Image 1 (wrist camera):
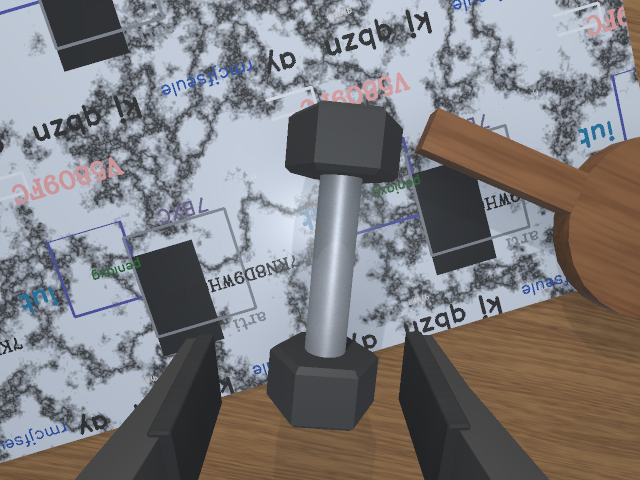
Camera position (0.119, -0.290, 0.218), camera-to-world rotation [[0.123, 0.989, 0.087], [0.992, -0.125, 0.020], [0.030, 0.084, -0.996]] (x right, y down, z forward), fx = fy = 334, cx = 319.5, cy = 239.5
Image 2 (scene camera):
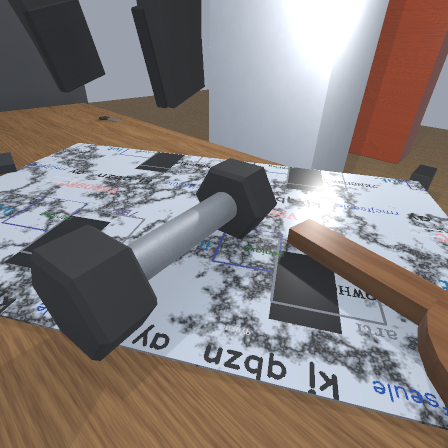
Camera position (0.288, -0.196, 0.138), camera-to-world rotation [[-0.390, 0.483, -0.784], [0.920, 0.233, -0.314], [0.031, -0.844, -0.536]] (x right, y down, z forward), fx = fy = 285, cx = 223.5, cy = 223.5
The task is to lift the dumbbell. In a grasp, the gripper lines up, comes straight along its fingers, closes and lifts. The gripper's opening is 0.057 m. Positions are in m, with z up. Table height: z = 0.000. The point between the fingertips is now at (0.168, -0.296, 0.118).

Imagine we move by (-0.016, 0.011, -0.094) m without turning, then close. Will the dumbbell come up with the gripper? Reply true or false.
true

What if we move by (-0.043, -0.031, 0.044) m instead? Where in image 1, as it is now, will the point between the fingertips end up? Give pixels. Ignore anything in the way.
(96, 272)

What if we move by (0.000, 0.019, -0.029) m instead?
(357, 328)

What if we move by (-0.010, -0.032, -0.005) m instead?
(209, 343)

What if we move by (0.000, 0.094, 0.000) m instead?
(604, 328)

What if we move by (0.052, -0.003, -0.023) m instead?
(318, 467)

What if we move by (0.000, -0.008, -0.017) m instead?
(288, 349)

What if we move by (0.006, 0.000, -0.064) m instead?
(312, 321)

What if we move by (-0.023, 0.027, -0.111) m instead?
(348, 247)
